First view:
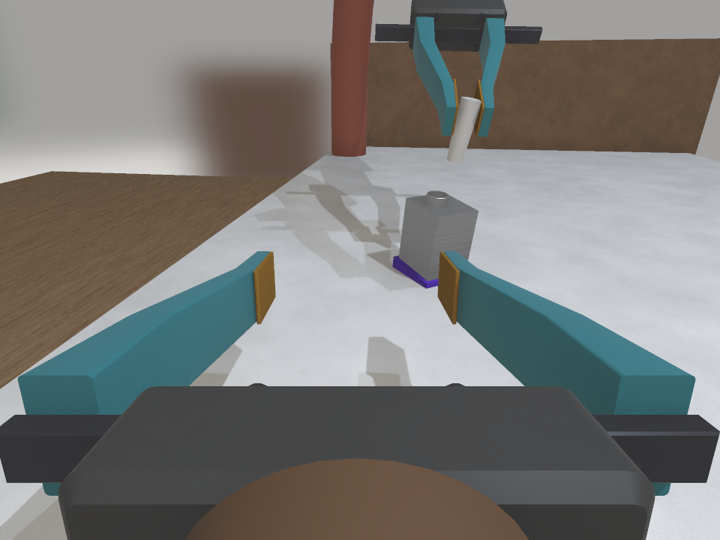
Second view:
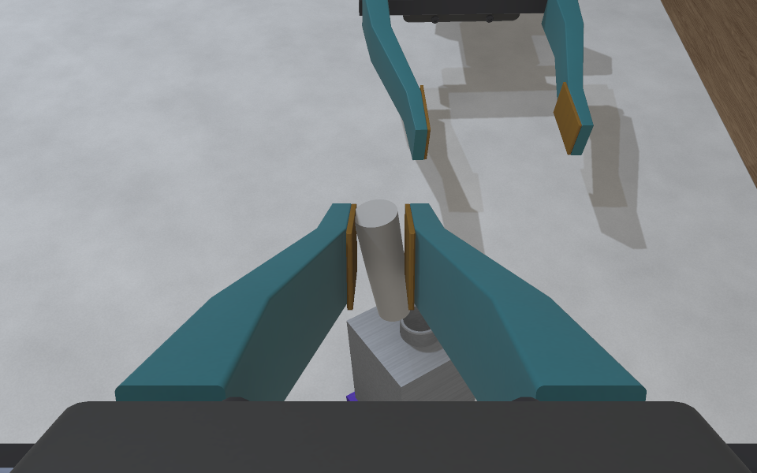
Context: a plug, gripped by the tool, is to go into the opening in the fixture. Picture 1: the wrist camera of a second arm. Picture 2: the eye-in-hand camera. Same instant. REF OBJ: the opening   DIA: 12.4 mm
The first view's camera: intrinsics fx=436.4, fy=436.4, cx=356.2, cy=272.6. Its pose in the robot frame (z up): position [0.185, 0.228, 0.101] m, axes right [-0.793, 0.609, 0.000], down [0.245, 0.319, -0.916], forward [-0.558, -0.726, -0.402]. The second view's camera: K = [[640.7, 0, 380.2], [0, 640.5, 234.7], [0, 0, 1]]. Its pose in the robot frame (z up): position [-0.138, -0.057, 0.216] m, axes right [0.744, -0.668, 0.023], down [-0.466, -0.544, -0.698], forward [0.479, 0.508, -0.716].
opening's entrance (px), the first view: (438, 194)
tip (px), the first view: (454, 160)
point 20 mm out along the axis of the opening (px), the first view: (442, 164)
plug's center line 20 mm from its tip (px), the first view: (462, 130)
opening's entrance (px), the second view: (420, 318)
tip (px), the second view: (394, 309)
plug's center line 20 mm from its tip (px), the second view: (385, 263)
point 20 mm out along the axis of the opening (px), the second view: (420, 277)
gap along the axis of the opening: 0.0194 m
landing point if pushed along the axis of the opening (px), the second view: (396, 349)
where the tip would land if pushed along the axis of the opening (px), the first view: (449, 188)
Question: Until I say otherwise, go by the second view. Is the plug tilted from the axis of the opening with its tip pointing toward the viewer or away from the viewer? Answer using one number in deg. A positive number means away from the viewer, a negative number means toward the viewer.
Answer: 0
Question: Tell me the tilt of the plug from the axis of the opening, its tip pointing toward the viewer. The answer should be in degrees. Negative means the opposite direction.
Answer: 0
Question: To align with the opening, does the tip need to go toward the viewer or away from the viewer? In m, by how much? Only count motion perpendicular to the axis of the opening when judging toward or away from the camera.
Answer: 0.0140 m away
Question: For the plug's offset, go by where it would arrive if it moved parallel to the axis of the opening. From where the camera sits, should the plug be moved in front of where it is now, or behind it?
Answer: behind
